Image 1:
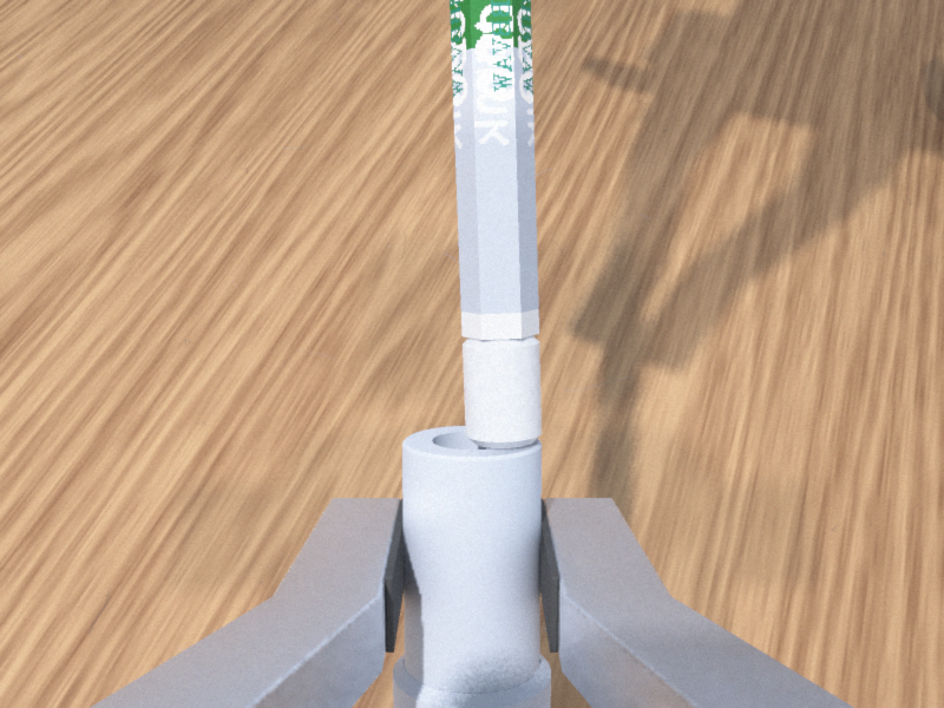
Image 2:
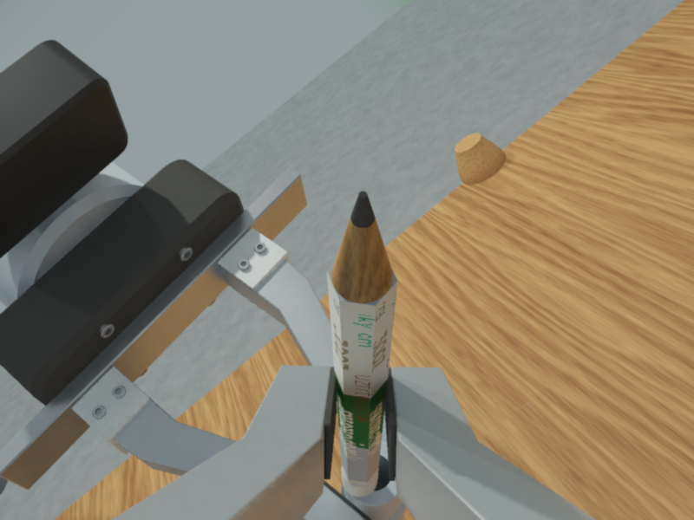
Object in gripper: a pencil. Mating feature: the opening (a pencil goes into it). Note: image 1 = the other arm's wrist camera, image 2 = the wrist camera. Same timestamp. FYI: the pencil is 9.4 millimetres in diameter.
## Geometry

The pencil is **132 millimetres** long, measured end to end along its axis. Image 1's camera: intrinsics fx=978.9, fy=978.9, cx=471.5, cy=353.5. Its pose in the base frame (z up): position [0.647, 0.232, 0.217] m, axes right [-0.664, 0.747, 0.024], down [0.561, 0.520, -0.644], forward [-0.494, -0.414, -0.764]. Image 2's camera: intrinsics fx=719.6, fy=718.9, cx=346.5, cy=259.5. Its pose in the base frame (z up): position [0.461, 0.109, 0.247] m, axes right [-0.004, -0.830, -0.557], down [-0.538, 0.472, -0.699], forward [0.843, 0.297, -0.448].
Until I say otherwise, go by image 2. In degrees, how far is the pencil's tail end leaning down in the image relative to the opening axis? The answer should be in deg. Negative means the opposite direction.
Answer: -1
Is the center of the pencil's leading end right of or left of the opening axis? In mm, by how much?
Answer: 3.7 mm left
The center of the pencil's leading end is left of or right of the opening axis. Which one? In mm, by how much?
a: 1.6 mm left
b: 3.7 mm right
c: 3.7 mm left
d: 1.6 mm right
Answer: c
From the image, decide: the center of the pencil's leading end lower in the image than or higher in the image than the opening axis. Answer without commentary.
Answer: Lower
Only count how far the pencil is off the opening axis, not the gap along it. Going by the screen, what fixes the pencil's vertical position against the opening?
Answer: Bring it higher
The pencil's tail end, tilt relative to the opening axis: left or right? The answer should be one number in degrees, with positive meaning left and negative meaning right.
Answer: -2
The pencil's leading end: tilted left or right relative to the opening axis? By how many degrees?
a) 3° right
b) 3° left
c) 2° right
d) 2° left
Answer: d
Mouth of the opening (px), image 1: (471, 440)
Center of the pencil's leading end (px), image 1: (504, 441)
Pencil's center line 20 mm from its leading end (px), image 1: (498, 278)
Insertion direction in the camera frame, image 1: [0.00, 0.99, 0.15]
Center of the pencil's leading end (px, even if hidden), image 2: (359, 479)
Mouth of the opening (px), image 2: (373, 472)
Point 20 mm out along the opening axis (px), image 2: (373, 454)
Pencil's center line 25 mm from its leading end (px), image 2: (360, 455)
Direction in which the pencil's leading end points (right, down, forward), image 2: [0.01, 0.50, 0.87]
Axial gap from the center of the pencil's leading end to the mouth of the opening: 0.2 mm
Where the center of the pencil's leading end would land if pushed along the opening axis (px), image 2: (359, 480)
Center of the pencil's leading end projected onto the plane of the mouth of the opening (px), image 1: (504, 443)
